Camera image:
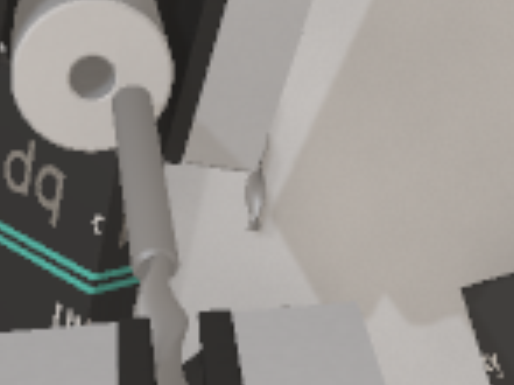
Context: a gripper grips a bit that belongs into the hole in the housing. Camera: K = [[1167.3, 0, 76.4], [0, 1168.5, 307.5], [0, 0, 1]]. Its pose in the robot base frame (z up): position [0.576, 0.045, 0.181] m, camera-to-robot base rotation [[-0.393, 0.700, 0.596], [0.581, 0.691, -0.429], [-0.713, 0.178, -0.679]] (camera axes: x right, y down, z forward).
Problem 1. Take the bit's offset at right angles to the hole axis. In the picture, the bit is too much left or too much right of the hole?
Too much right

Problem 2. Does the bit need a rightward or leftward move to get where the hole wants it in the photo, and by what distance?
Leftward, 3.6 mm

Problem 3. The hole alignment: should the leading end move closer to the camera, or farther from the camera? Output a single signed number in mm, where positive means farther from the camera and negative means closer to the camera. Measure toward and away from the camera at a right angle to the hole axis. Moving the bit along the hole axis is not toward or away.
-2.0

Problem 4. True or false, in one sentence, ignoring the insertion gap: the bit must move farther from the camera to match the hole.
False, it must not move farther from the camera.

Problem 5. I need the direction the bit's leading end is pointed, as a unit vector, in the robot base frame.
[-0.04, -0.82, -0.58]

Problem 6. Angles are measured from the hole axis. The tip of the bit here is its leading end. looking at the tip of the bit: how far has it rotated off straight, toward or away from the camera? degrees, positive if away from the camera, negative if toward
-12°

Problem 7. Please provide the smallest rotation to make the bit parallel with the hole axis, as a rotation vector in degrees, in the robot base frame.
[5, -6, 8]
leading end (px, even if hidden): (131, 100)
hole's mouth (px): (92, 79)
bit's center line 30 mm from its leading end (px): (161, 306)
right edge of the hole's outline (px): (115, 75)
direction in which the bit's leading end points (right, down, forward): [-0.05, -0.70, 0.72]
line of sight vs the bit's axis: 34°
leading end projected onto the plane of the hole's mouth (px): (129, 91)
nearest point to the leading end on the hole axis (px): (93, 87)
